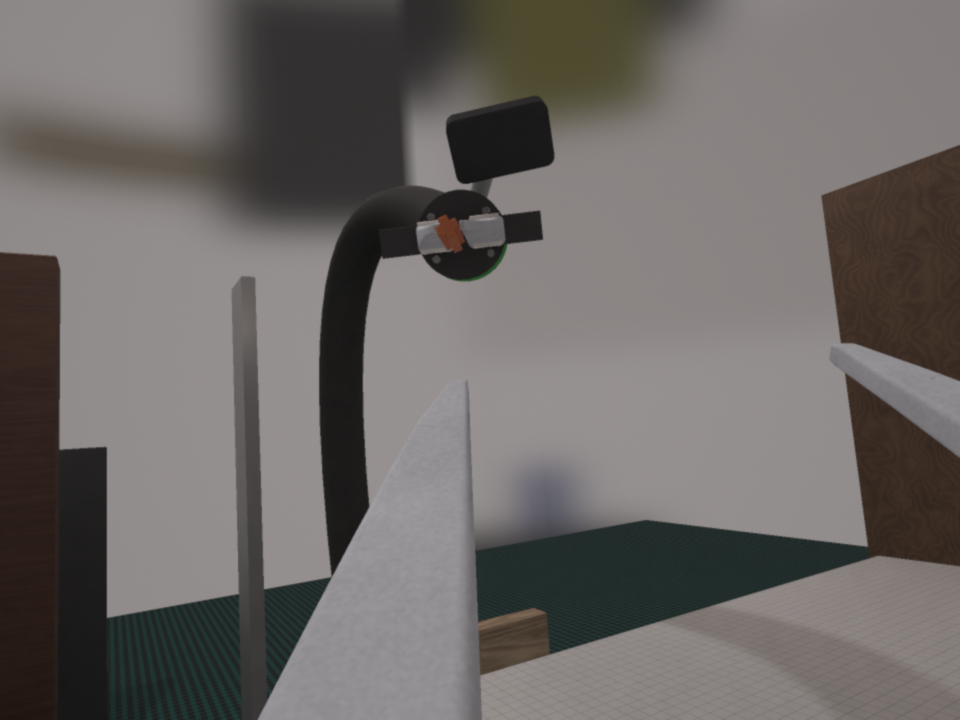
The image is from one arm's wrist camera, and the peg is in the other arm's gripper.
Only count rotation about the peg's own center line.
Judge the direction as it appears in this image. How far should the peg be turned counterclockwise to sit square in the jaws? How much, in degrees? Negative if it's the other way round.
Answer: -18.7
